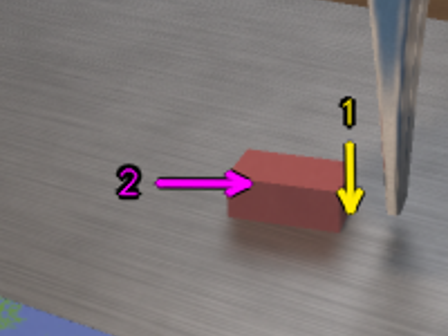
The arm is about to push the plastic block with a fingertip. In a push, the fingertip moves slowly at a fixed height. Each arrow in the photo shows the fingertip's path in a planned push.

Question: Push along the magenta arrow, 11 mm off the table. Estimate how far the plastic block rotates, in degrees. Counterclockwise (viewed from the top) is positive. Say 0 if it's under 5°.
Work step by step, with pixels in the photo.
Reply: The push goes from [159, 183] to [247, 183].
In the photo, it goes mostly right.
The center of mass is at [292, 189]. Projected to the push's height, it's at [291, 183].
The push's line passes through the center of mass.
Pushing right, through the center of mass, slides it with almost no turn.
Answer: 0
